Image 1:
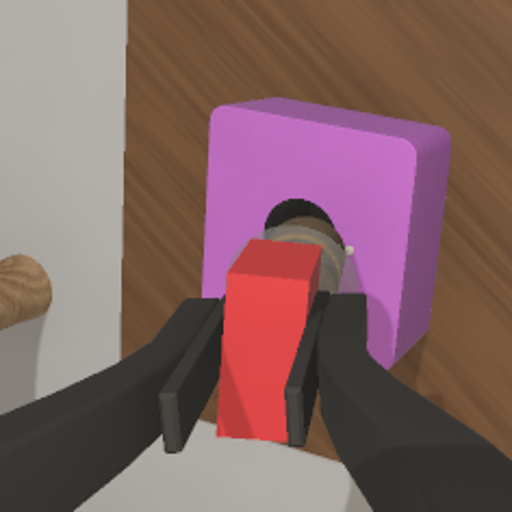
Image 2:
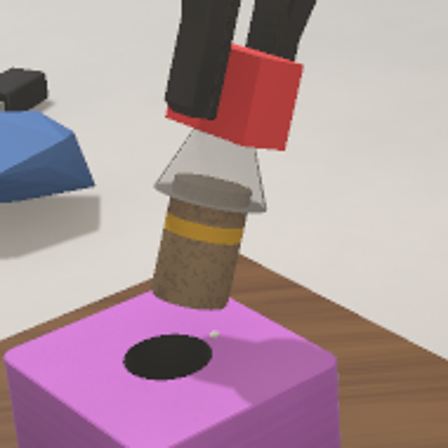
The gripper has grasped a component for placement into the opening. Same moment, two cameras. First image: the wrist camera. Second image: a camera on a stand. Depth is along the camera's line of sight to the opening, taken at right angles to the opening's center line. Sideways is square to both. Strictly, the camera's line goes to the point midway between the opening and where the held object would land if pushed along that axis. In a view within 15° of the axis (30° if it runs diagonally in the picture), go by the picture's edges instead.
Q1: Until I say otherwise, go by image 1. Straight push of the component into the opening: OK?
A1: No. Swing the component's back end 11° up in the image and 19° away from the camera, pivoting on its leading end. Shift the component 3.3 mm up in the image and 6.3 mm away from the camera. Then guide it straight in.
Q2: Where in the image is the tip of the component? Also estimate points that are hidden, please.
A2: (306, 253)
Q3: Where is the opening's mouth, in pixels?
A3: (300, 238)
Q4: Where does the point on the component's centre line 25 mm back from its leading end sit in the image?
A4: (289, 295)
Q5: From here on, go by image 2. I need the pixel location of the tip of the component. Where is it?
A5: (188, 299)
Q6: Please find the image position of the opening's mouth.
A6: (167, 356)
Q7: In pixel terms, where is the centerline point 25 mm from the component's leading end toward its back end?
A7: (214, 179)
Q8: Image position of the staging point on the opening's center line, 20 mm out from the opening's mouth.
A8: (158, 268)
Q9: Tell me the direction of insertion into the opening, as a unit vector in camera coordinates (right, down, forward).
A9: [0.02, 0.90, 0.45]
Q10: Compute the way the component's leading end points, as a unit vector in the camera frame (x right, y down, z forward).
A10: [-0.23, 0.96, 0.17]
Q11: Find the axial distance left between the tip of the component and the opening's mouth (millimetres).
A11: 10.1
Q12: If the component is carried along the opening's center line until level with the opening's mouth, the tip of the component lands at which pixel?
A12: (192, 342)
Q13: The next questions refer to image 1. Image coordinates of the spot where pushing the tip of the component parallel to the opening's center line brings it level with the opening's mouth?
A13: (329, 240)
